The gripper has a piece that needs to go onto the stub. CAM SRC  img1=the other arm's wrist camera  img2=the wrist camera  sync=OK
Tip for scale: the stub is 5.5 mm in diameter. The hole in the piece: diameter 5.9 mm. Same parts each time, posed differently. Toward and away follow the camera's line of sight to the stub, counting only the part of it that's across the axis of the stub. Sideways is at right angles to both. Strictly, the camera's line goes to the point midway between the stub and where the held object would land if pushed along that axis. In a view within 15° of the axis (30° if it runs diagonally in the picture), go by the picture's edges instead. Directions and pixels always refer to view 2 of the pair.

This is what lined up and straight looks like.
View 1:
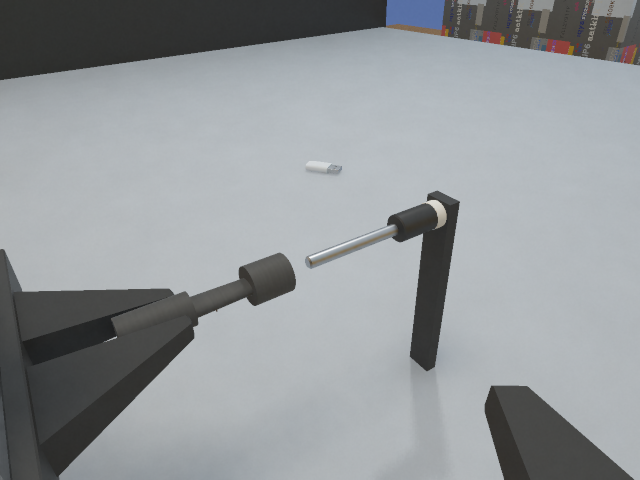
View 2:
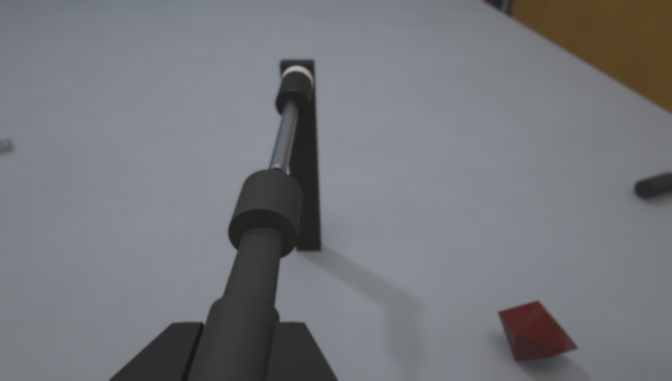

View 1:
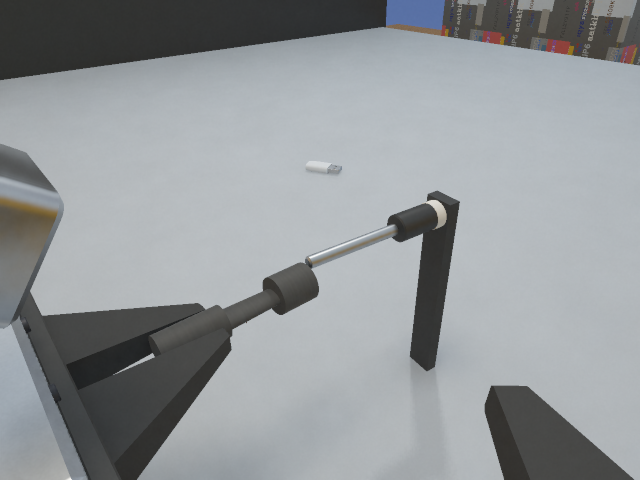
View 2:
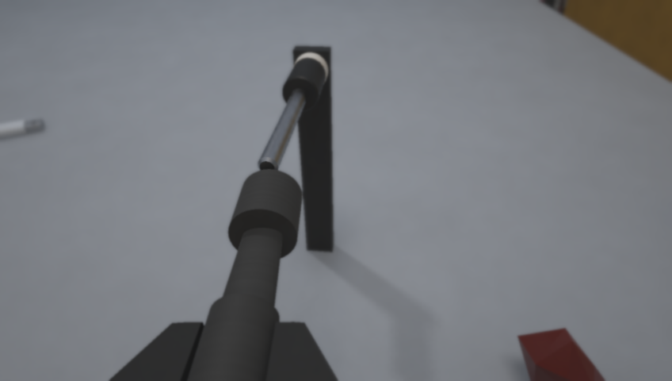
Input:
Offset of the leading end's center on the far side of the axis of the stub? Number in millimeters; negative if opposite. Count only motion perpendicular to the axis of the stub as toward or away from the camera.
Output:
6.6
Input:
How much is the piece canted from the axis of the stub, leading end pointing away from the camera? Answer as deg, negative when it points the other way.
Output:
2.9
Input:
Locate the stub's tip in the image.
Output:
[267, 167]
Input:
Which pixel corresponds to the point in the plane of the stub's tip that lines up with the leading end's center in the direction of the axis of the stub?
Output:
[273, 192]
